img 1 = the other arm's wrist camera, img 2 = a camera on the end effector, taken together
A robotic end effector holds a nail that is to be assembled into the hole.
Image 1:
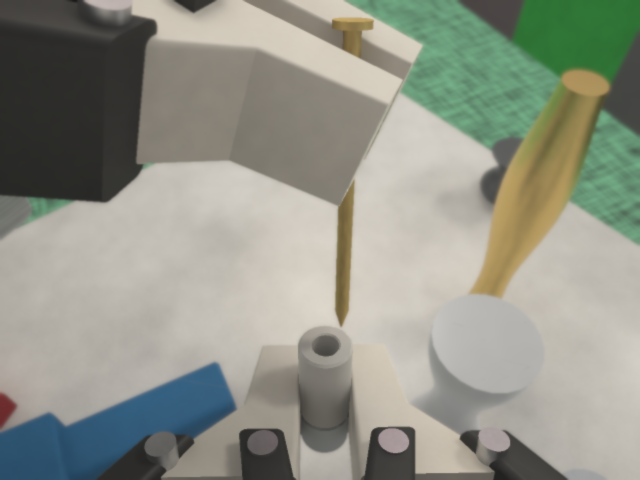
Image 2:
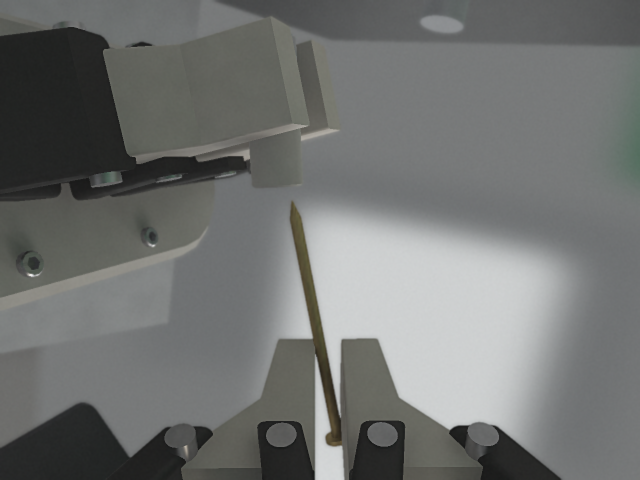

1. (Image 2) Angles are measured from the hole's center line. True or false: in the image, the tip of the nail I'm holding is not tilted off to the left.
False

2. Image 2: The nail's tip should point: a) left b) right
b

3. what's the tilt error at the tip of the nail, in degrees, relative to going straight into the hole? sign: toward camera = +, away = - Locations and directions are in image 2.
-2.9°

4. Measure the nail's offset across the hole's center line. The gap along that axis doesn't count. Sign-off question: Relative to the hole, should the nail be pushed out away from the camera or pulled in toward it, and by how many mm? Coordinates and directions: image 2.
In toward the camera, 1.8 mm

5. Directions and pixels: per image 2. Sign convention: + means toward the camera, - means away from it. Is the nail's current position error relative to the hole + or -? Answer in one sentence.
The error is -.

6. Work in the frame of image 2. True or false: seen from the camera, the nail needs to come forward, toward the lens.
True

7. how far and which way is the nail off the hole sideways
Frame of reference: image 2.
2.5 mm right
